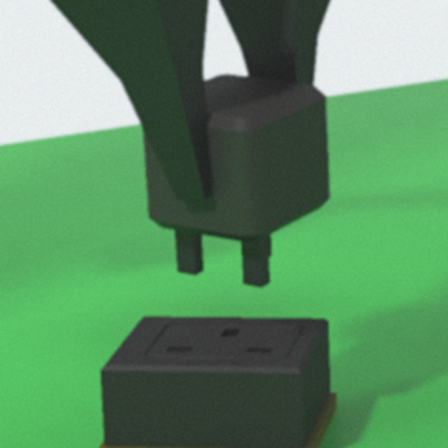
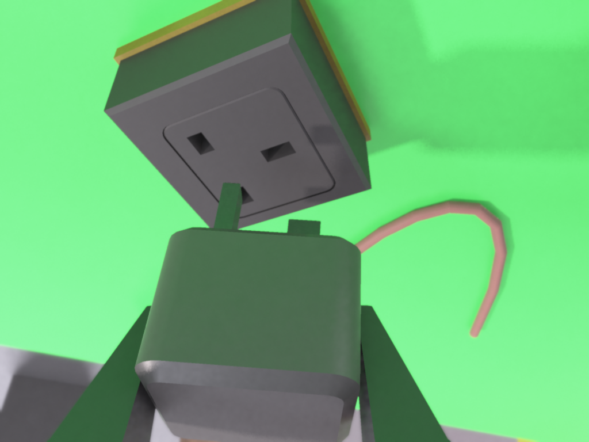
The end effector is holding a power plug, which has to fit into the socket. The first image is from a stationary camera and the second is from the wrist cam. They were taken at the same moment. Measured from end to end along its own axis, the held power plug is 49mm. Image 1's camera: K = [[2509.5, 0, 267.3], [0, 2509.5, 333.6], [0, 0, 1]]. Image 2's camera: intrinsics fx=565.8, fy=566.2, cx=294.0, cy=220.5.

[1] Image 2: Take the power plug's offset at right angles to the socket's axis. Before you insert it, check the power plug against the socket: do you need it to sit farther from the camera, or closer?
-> Closer

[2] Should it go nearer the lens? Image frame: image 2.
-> Yes

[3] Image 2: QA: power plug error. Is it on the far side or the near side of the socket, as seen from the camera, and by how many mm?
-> Far side, 2.0 mm

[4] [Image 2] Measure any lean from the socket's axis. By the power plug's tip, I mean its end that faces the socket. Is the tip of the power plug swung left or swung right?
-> It's swung right.

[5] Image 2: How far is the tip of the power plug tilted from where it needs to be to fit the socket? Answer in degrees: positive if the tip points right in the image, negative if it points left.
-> +4°

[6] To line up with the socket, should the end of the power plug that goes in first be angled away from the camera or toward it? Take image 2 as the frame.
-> away

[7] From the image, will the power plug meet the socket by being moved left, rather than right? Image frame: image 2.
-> Yes

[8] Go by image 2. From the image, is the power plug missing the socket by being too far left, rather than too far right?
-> No

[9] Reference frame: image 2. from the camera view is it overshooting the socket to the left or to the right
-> to the right

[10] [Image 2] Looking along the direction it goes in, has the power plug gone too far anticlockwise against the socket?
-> No

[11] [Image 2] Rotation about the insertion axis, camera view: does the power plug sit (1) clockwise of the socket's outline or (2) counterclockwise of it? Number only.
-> 1
